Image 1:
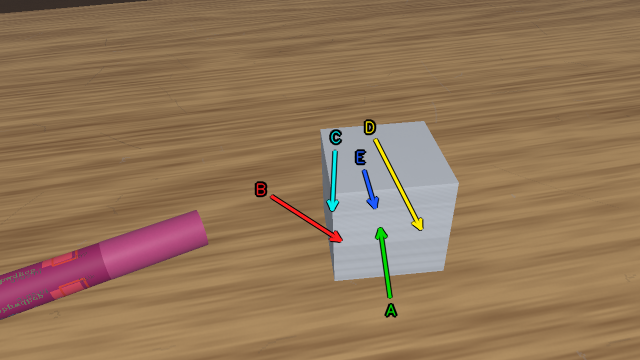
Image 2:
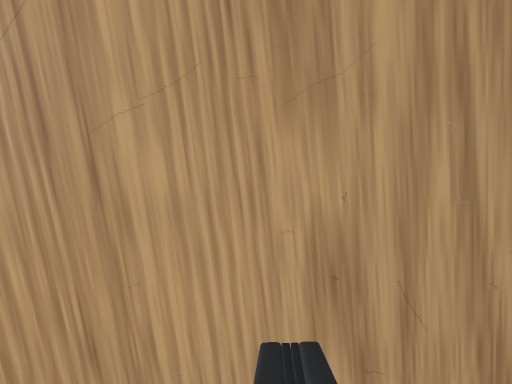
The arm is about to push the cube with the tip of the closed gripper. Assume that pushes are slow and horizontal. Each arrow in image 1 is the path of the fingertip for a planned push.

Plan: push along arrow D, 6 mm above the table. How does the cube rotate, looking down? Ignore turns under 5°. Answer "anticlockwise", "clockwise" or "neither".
clockwise
